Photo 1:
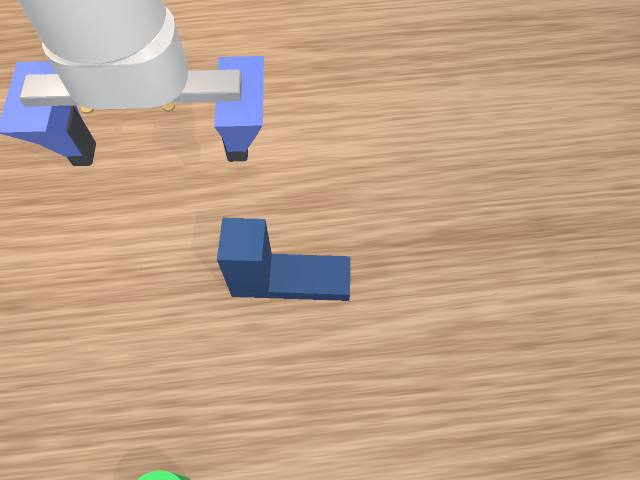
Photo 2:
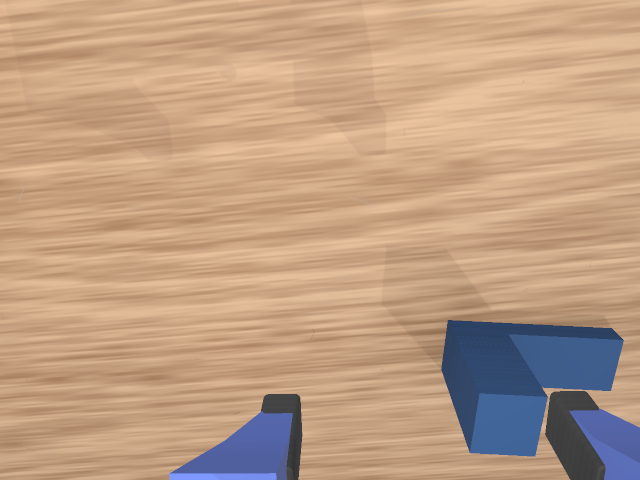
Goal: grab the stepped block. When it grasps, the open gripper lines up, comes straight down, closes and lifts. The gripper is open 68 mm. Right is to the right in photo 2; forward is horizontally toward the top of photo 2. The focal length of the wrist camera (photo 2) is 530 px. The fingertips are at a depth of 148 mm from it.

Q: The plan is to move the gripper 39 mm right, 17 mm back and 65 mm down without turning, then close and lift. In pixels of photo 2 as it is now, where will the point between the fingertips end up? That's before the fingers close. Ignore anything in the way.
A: (493, 350)

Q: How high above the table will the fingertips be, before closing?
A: 28 mm

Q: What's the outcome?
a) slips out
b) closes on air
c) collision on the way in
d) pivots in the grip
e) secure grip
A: e

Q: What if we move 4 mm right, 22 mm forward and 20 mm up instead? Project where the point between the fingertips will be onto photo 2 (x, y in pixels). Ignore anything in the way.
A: (460, 389)

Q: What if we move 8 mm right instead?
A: (453, 415)
